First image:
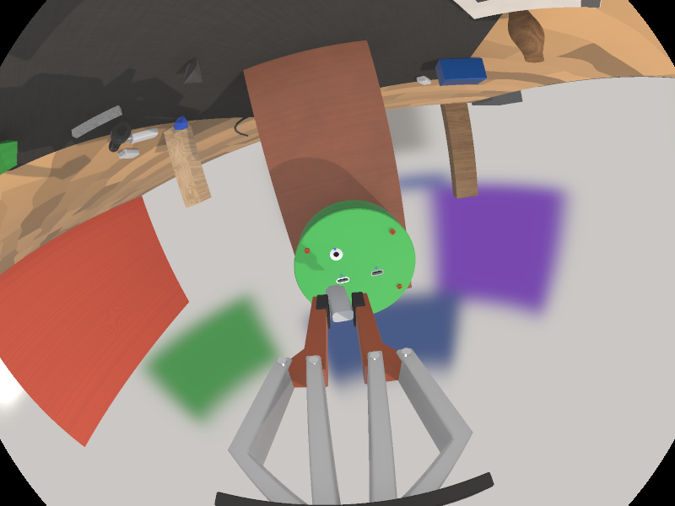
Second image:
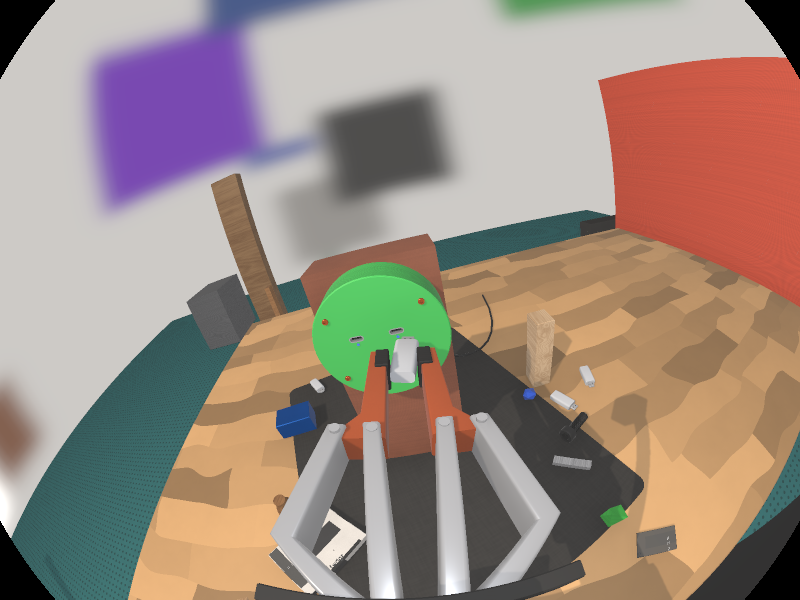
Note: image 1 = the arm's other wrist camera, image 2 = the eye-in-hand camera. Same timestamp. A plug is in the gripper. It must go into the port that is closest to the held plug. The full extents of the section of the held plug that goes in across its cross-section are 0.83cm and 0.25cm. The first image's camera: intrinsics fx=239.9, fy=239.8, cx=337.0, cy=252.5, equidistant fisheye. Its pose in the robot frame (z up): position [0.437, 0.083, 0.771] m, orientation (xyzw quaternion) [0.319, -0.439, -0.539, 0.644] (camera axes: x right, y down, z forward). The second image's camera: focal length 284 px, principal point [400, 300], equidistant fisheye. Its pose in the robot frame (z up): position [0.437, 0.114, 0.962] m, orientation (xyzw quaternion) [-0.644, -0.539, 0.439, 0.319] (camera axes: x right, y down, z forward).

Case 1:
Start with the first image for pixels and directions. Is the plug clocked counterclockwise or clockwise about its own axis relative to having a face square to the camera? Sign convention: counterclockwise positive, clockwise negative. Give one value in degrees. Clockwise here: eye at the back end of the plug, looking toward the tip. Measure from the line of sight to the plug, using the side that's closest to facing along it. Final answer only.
-11

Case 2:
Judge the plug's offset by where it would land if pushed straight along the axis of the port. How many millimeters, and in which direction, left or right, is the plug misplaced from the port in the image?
7.3 mm, left

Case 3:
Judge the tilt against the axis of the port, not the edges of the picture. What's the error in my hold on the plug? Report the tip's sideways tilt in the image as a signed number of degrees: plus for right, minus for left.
-8°

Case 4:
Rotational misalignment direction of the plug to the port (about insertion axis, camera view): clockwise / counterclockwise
clockwise
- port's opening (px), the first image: [342, 280]
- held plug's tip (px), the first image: [333, 286]
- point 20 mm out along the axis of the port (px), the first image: [344, 294]
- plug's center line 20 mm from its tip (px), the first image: [338, 300]
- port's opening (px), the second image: [396, 331]
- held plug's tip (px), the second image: [408, 337]
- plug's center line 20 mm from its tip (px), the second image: [405, 357]
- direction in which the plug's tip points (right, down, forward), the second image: [0.11, -0.44, 0.89]
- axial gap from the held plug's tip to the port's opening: 8.6 mm
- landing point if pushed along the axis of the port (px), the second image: [407, 330]
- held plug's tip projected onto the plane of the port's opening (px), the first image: [333, 280]

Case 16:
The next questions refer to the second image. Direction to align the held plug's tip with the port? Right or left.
left

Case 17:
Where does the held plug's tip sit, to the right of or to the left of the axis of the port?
right

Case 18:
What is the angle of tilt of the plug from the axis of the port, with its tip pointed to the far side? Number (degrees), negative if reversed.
-1

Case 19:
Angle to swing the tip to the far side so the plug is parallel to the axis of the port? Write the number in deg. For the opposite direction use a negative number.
1
